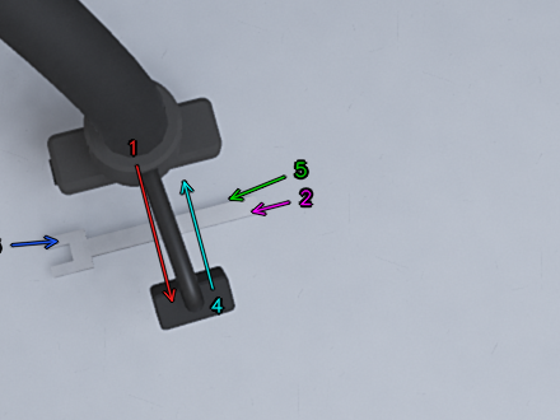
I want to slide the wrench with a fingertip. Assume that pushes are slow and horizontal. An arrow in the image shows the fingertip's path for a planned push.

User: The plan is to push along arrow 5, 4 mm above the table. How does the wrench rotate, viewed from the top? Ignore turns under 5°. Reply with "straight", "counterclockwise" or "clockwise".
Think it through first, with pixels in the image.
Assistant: The push goes from (284, 177) to (231, 198).
In the image, it goes mostly left.
The center of mass is at (144, 234).
The push's line passes through the center of mass.
Pushing left, through the center of mass, slides it with almost no turn.
Answer: straight
